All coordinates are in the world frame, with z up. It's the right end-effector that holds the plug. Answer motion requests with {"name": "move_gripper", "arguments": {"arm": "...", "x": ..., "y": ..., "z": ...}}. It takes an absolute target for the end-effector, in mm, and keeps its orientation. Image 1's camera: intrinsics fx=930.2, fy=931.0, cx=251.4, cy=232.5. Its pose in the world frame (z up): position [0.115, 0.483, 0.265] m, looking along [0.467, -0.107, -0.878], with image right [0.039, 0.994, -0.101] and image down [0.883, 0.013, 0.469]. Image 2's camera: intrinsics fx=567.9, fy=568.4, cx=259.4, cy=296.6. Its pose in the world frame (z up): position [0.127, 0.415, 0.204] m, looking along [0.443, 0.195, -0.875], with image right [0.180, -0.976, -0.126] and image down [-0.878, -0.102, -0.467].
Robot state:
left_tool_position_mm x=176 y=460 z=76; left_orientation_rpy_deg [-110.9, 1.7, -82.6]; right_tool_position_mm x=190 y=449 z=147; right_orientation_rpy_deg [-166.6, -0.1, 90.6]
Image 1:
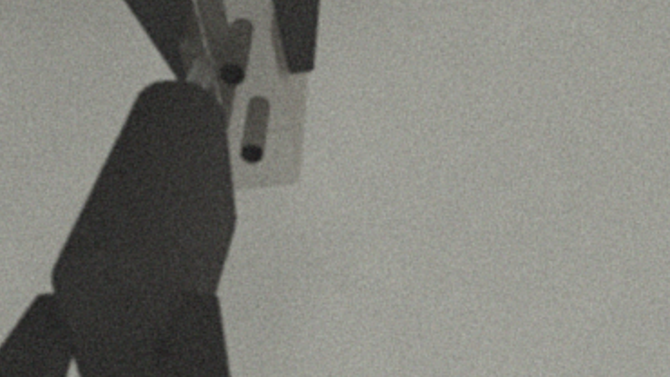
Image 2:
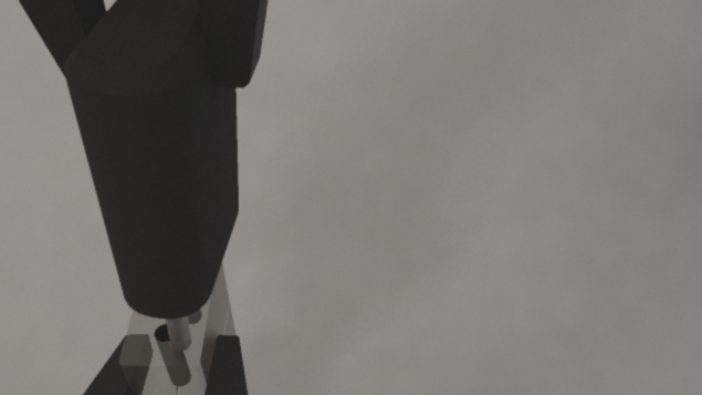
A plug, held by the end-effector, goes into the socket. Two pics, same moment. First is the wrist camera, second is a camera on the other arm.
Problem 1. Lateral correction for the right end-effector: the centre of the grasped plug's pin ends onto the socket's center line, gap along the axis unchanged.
{"name": "move_gripper", "arguments": {"arm": "right", "x": 193, "y": 455, "z": 146}}
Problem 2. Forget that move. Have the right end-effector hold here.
{"name": "move_gripper", "arguments": {"arm": "right", "x": 190, "y": 449, "z": 147}}
